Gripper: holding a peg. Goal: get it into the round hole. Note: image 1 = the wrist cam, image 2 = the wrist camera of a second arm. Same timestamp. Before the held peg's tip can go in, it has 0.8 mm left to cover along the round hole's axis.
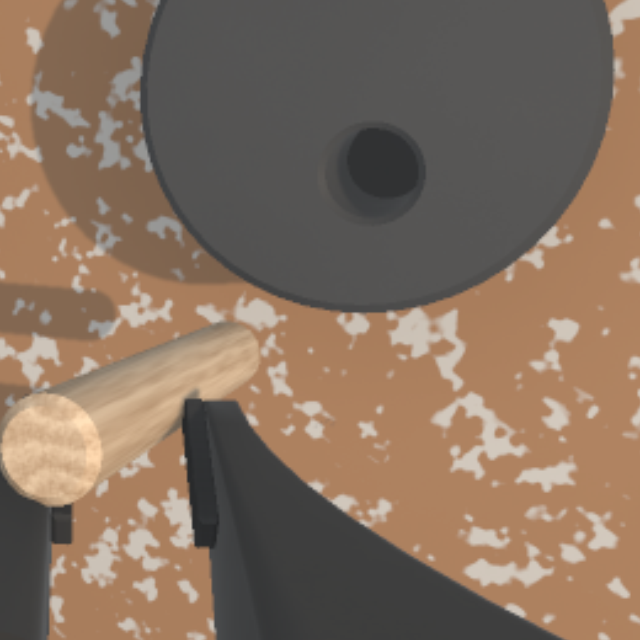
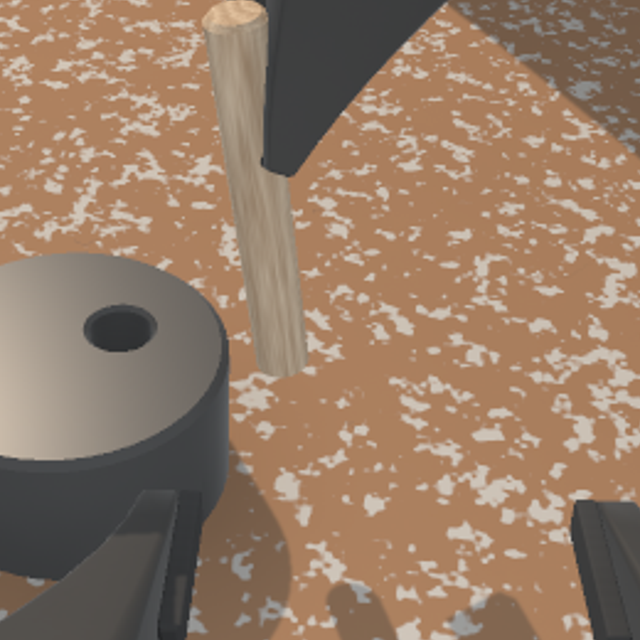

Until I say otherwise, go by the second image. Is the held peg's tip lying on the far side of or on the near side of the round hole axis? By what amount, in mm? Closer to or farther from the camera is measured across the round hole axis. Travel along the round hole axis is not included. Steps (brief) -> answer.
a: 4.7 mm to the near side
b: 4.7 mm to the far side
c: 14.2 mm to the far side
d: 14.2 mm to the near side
Tip at [283, 363], round hole at [120, 327]
Gap along the axis ≈ 0.8 mm
Pushed straight in, it lands at [283, 365]
Its miss has a component of 40.6 px to the near side
Scale that way ≈ 2.85 px/mm
Offset = 40.6 / 2.85 = 14.2 mm
=> d
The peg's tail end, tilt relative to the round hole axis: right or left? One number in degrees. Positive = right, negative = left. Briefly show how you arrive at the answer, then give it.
Tip at [283, 363]
50 mm back along its center line: [258, 182]
If it were straight, that would be at [291, 176]
The difference has a component of 33.4 px left
At about 5.03 px/mm, that's 33.4 / 5.03 = 6.6 mm
Its tail end leans asin(6.6 / 50) = 8° that way, so its tip points right
=> -8
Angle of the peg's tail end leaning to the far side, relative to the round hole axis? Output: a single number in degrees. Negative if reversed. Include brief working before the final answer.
If it were straight, the peg would be seen about 48° from end-on
It's seen about 46° from end-on
Its tail end leans 48 - 46 = 2° to the near side, so its tip points to the far side
=> -2
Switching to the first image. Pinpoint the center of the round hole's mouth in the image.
[370, 174]
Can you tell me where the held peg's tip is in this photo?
[228, 353]
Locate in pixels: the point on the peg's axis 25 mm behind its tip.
[193, 372]
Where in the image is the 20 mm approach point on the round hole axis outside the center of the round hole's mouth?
[355, 186]
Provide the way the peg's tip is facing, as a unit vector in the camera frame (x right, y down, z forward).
[0.38, -0.07, 0.92]
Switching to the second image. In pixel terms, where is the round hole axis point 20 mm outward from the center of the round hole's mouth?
[114, 259]
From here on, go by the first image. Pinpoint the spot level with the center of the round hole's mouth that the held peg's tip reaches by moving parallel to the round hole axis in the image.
[229, 352]
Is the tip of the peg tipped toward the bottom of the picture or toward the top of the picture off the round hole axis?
Down
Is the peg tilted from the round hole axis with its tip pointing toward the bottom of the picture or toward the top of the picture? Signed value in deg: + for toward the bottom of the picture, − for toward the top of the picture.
8
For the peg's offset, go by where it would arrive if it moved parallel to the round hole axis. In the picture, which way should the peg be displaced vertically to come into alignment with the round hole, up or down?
Up
